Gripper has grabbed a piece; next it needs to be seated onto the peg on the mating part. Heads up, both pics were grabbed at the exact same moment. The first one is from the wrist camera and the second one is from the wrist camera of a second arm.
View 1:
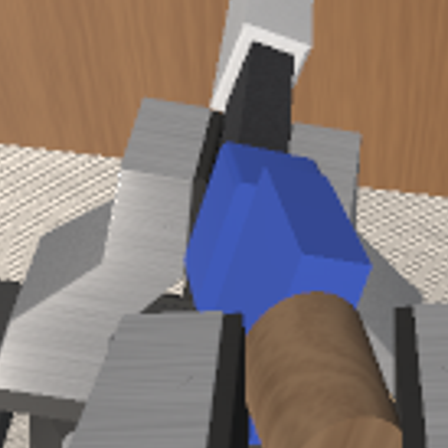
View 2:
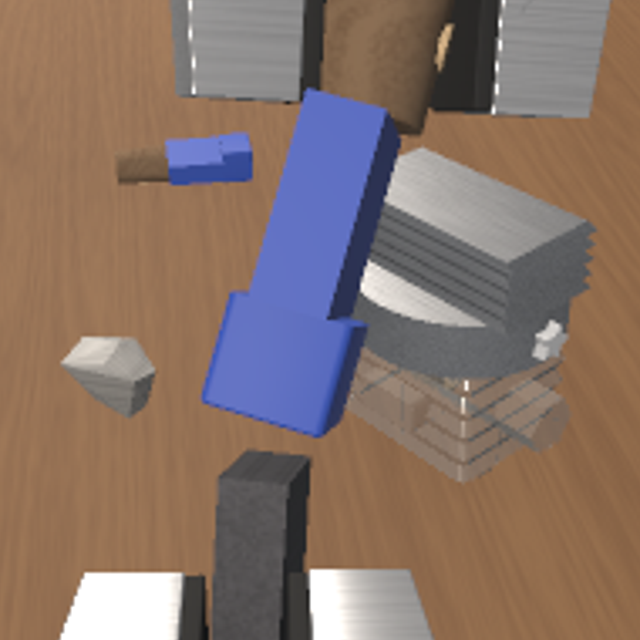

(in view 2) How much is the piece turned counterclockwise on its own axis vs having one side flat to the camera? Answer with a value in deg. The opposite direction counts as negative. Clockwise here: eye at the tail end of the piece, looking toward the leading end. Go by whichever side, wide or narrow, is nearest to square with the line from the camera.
-7
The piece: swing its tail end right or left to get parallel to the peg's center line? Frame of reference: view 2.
Left
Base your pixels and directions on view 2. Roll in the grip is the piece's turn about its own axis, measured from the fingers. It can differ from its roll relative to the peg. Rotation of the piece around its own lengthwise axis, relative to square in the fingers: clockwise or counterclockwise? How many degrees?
Clockwise, 21 degrees
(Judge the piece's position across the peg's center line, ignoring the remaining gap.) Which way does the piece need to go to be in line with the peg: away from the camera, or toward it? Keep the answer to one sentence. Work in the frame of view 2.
It needs to go toward the camera.
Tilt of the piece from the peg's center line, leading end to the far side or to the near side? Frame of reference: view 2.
Near side
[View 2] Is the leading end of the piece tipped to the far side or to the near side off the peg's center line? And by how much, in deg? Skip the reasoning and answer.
Near side, 5 degrees
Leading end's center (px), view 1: [249, 210]
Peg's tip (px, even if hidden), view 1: [246, 200]
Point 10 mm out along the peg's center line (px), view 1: [240, 250]
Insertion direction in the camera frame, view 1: [-0.06, -0.41, 0.91]
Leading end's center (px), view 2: [273, 413]
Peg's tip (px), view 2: [266, 466]
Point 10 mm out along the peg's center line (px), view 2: [272, 354]
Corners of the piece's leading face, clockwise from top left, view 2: [197, 402], [231, 390], [341, 423], [321, 440]
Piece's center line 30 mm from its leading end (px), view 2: [367, 85]
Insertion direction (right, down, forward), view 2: [-0.06, 0.99, 0.13]
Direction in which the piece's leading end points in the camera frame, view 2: [-0.27, 0.96, 0.04]
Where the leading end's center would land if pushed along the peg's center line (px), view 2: [271, 462]
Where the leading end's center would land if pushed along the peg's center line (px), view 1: [251, 188]
